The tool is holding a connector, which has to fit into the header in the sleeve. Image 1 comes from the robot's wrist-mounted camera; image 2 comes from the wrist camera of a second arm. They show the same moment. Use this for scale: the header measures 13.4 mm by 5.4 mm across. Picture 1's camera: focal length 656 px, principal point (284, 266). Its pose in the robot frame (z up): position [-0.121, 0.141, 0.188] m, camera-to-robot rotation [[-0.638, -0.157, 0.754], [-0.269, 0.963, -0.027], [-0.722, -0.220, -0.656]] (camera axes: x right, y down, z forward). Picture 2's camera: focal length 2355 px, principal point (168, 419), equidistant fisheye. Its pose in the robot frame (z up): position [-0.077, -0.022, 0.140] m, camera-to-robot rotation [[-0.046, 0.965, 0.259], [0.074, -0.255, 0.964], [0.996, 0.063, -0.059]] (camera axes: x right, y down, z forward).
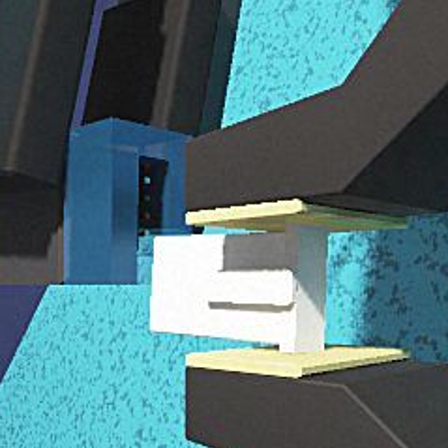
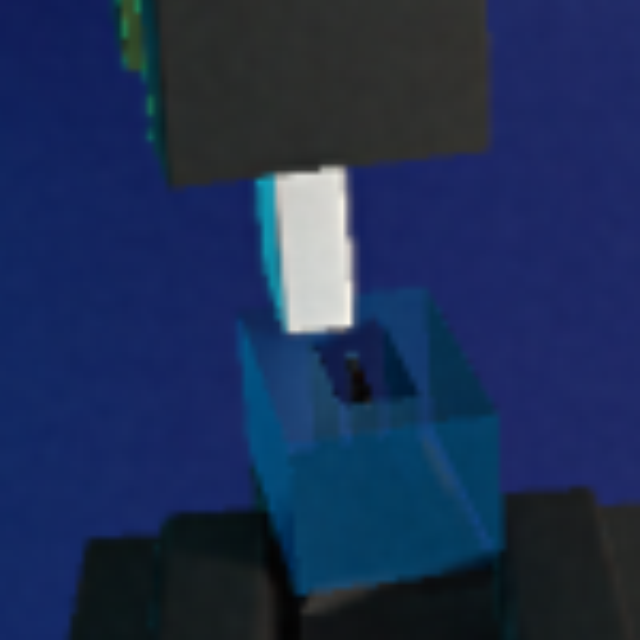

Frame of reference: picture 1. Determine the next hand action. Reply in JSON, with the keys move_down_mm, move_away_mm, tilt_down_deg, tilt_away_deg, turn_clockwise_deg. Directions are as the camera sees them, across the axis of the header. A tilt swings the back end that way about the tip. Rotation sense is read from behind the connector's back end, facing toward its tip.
{"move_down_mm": -11.1, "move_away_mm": -0.7, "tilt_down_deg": -1, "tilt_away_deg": 0, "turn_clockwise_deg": -3}

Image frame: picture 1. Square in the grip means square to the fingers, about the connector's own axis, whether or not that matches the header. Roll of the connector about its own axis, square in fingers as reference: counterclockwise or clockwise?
clockwise

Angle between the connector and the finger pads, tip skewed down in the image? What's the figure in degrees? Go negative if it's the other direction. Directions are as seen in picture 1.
-1
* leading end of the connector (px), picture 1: (164, 285)
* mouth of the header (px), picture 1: (154, 206)
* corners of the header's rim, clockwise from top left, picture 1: (138, 154), (169, 160), (169, 255), (137, 253)
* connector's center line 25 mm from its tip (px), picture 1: (305, 288)
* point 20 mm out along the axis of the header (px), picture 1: (260, 192)
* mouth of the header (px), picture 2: (361, 359)
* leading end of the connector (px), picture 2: (308, 297)
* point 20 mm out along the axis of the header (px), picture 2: (343, 83)
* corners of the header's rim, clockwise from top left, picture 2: (305, 325), (380, 316), (420, 395), (340, 406)
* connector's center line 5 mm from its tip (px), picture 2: (302, 234)
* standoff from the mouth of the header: 0 mm
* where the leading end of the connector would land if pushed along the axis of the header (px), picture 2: (308, 301)
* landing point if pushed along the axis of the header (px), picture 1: (163, 285)

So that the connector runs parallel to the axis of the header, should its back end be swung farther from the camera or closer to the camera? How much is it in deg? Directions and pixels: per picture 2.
closer, 1°
